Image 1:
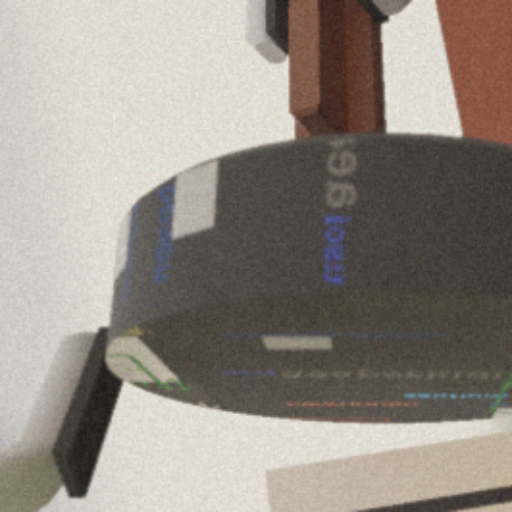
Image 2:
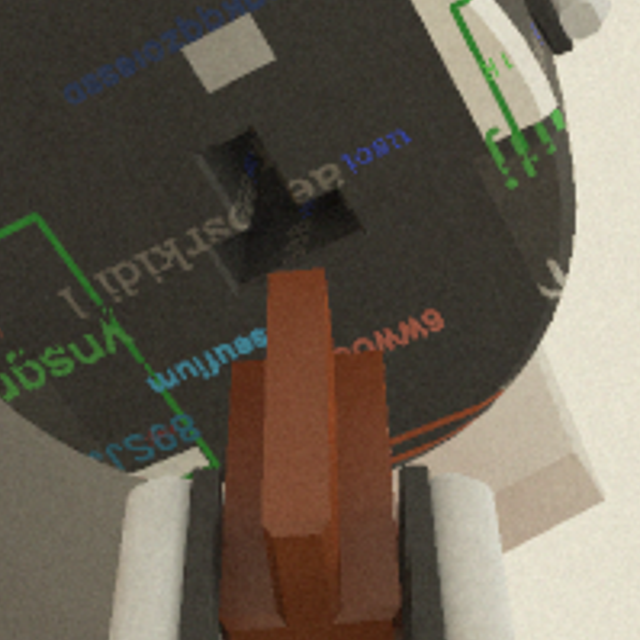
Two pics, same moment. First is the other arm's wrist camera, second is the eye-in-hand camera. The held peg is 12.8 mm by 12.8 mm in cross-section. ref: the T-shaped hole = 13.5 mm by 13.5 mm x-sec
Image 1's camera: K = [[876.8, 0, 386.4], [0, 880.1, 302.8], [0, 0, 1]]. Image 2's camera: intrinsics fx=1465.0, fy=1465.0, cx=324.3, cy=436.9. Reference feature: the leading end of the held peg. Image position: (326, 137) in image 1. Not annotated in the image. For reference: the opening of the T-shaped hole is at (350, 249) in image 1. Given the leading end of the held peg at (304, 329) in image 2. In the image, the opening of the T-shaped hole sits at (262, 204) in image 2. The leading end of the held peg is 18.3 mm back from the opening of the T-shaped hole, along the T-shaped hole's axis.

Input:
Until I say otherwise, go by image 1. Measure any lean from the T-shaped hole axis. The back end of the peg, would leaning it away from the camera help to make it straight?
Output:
No
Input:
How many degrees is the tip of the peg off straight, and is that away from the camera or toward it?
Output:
6°, toward the camera
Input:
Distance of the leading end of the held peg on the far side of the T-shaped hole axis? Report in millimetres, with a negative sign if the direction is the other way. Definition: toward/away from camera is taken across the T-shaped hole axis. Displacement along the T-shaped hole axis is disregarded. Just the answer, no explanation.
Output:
5
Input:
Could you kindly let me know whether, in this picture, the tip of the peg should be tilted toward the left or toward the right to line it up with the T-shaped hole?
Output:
The tip should be tilted toward the left.
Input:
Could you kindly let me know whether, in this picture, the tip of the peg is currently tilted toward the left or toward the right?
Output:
The tip is tilted toward the right.
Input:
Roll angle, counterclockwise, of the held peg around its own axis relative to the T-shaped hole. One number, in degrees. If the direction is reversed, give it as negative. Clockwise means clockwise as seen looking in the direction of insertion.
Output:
-24
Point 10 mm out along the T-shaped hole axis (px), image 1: (351, 177)
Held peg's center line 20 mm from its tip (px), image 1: (324, 21)
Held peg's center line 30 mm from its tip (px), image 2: (305, 587)
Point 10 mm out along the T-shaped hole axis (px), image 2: (250, 257)
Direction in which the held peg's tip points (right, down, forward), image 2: [-0.01, -0.64, 0.76]
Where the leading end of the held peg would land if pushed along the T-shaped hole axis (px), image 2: (319, 226)
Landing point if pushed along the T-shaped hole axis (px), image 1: (323, 262)
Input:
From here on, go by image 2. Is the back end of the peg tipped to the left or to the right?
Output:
right
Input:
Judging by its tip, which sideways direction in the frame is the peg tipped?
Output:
Left
